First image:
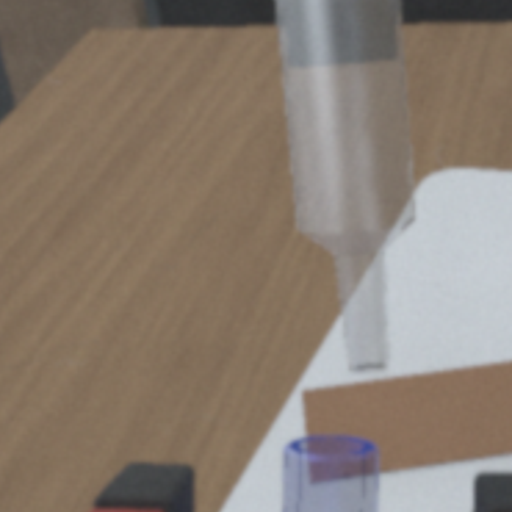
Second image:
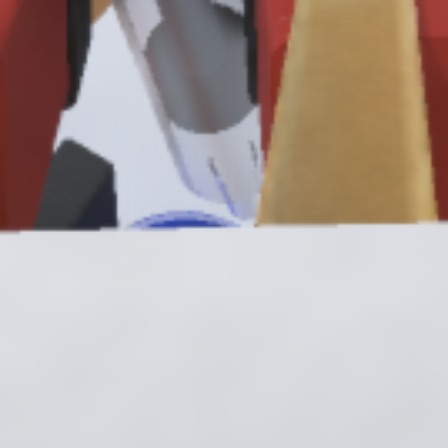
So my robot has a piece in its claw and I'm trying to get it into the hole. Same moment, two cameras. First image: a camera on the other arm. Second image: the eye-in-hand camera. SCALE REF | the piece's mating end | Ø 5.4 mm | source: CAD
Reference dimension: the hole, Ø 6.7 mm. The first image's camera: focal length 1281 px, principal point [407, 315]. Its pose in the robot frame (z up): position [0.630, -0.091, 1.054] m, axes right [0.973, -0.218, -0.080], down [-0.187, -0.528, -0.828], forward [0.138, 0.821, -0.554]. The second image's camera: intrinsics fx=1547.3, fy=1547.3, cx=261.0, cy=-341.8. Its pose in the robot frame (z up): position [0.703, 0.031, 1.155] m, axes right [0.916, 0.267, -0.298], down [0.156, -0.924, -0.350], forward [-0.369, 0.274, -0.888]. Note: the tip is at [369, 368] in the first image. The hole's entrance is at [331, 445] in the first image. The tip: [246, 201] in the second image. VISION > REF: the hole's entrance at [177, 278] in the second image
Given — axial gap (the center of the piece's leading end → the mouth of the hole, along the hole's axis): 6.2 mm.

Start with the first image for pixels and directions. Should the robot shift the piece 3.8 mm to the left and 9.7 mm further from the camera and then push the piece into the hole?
No. That move goes the wrong way. Swing the piece's tail end 6° to the right and 4° further from the camera, pivoting on its tip. Move the piece 3.8 mm to the left and 9.7 mm nearer to the camera. Then guide it straight in.

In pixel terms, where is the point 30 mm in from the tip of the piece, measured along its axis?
[345, 89]

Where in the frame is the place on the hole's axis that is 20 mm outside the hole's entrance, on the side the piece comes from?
[335, 250]

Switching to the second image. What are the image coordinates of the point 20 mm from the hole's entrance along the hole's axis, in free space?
[172, 213]

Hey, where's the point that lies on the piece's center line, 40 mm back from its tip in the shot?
[198, 47]

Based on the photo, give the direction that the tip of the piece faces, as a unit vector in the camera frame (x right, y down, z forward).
[0.11, 0.64, 0.76]

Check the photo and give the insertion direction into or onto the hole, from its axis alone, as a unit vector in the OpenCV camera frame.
[-0.01, 0.65, 0.76]

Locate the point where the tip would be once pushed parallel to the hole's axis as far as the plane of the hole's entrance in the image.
[245, 221]

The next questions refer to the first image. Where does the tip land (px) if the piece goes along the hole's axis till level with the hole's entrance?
[367, 424]

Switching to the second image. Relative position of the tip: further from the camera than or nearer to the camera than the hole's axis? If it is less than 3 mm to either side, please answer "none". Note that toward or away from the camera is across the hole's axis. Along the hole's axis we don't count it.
Further

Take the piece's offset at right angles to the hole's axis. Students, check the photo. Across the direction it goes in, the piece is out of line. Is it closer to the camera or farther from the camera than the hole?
Farther
